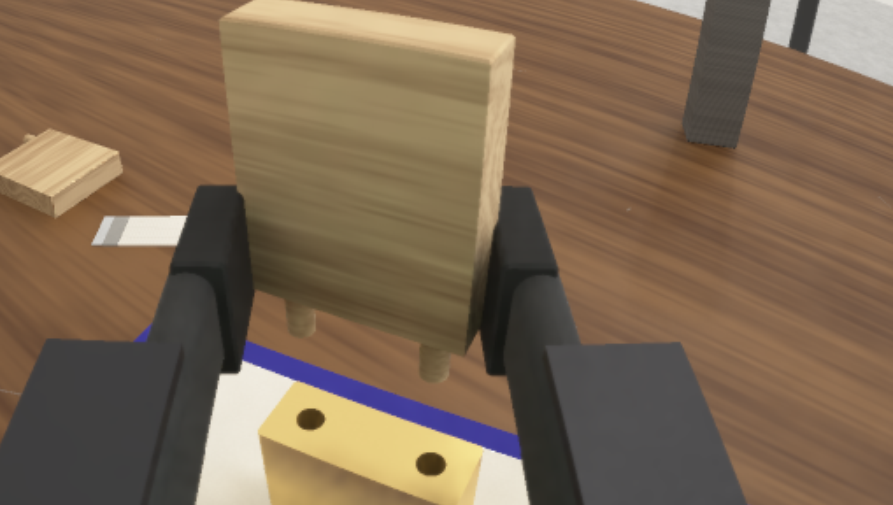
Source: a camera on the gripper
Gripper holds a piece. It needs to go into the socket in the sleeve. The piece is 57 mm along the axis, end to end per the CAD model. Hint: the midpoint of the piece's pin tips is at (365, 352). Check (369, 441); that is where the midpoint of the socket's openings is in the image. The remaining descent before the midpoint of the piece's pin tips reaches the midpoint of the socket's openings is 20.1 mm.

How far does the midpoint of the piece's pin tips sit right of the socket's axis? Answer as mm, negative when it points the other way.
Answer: -0.5

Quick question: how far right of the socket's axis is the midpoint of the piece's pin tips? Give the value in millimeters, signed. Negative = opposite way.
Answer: -0.5

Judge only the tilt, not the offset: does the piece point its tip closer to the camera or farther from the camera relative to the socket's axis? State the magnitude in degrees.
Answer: 0°

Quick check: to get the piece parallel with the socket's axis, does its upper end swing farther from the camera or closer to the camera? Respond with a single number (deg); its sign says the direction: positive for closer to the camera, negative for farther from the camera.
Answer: 0

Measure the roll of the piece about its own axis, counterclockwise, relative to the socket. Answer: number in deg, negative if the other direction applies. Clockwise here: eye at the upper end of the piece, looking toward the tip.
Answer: 0
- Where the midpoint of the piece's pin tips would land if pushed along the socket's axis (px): (366, 428)
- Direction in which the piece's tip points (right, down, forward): [0.01, 0.80, 0.60]

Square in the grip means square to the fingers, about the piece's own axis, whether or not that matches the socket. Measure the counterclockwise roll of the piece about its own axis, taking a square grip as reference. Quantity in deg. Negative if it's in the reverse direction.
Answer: -26

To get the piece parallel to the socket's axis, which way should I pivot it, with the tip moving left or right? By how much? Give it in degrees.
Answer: 0°

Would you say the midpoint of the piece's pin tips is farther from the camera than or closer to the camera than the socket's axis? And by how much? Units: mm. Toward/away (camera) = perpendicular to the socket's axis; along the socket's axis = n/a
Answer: Farther, 3.2 mm

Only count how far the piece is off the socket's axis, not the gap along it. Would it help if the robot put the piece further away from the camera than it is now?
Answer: No
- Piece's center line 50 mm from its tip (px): (362, 72)
